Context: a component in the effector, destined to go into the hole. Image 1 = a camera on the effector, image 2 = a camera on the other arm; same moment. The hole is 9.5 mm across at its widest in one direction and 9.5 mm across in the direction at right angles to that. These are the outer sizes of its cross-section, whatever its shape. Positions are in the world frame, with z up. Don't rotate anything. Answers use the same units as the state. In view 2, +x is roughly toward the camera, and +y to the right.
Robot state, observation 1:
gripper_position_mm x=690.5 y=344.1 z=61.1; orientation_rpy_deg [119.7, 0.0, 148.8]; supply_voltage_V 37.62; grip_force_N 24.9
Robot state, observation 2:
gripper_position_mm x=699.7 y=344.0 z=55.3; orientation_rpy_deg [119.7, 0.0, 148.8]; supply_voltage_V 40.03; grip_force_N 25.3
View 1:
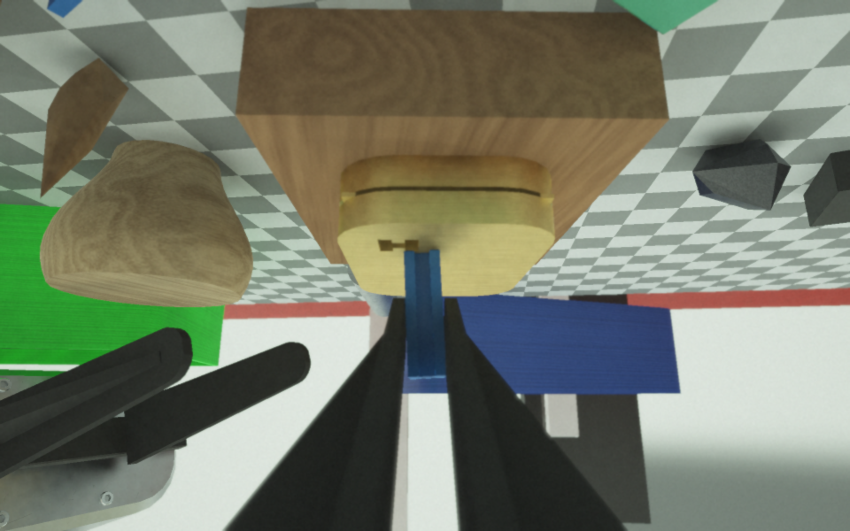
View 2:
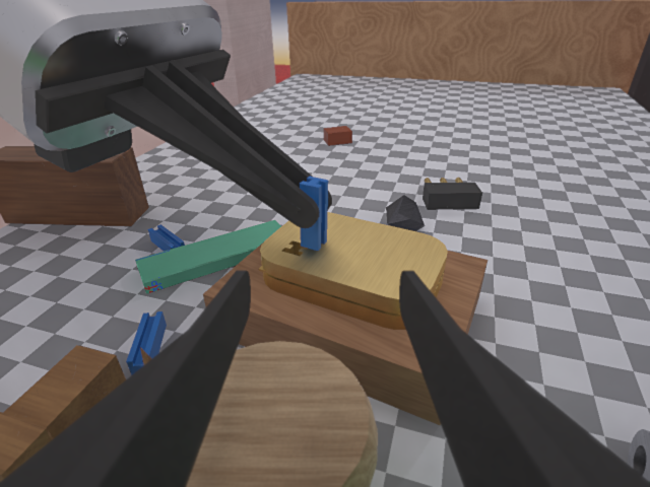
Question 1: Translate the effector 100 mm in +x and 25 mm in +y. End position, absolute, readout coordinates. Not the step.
x=799.7 y=369.0 z=55.3
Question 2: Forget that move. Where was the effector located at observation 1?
x=690.5 y=344.1 z=61.1
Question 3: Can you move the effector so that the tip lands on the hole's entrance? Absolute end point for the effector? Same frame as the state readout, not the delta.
x=701.2 y=336.0 z=54.9
